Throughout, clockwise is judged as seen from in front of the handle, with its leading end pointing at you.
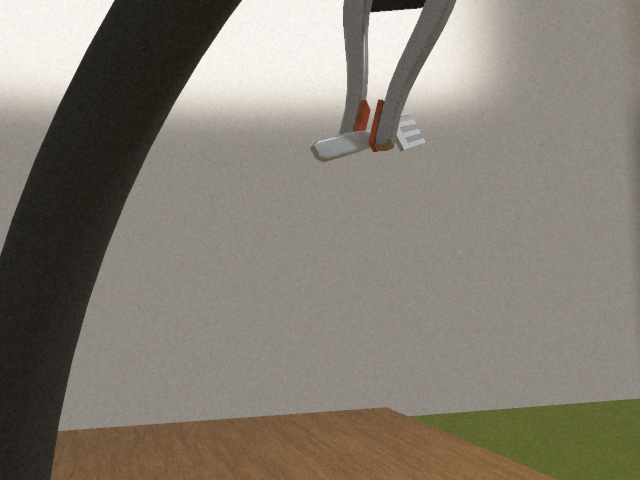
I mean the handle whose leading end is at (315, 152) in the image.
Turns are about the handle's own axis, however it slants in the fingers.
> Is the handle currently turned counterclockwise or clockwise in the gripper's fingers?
Counterclockwise
